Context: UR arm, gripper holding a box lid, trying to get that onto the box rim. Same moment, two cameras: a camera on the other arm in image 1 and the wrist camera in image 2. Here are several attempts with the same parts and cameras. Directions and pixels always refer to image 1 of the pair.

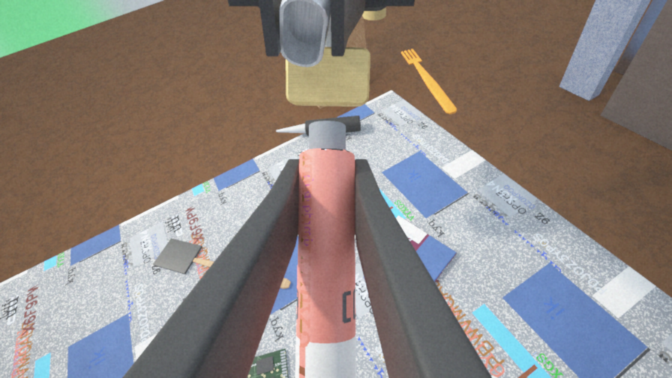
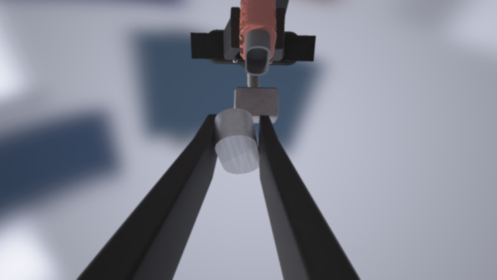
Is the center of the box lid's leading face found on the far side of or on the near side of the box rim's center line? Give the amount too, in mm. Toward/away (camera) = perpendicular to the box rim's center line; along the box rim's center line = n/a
1.9 mm to the near side
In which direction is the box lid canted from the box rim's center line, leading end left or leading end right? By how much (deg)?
8.2° left
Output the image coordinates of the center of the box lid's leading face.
(302, 35)
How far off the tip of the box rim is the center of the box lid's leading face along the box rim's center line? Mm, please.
32.5 mm

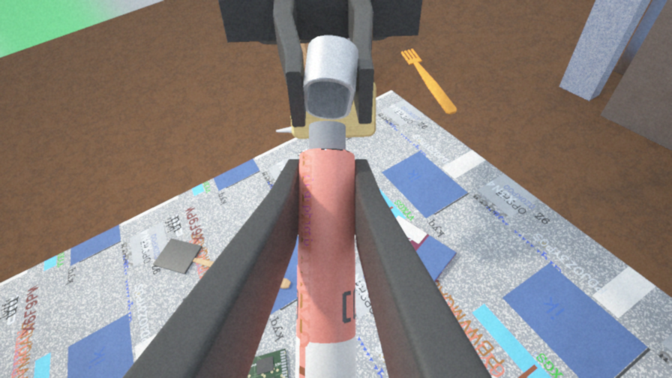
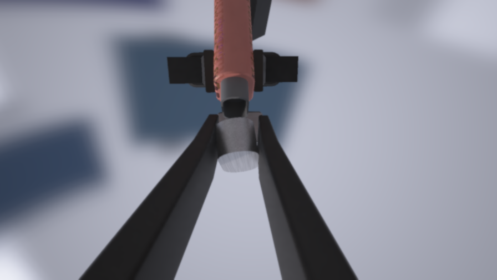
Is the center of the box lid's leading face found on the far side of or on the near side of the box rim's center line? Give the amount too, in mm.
4.6 mm to the near side
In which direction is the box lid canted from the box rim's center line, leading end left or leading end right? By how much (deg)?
5.0° left
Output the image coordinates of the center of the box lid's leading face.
(328, 101)
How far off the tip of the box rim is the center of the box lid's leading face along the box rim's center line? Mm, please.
8.5 mm

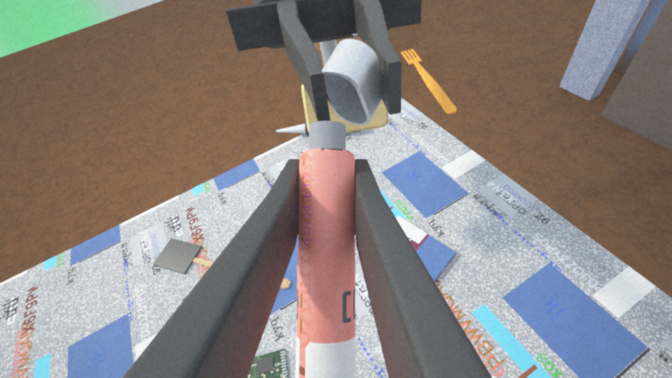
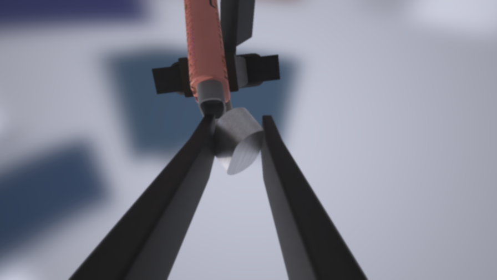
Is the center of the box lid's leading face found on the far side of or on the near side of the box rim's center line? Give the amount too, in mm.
2.0 mm to the far side
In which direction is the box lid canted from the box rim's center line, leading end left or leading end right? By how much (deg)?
26.1° left
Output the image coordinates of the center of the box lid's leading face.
(345, 100)
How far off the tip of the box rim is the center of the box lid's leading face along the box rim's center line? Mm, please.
11.6 mm

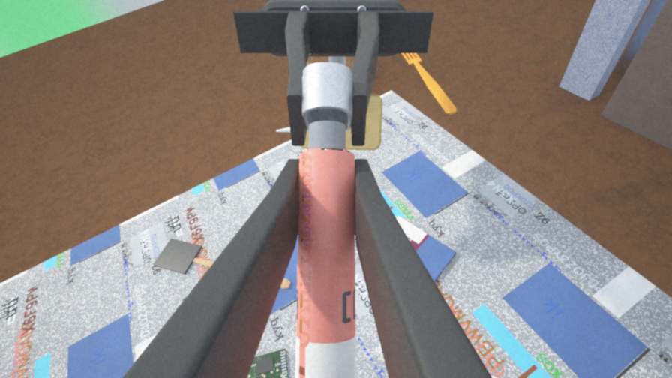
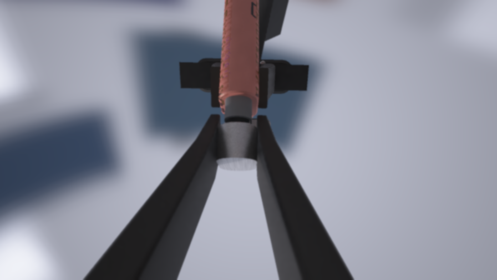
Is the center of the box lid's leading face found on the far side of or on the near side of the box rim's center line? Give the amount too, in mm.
0.0 mm
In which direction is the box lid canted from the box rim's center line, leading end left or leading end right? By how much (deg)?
0.0°
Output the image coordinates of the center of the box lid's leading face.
(328, 122)
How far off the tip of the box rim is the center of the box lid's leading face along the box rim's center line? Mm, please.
3.3 mm
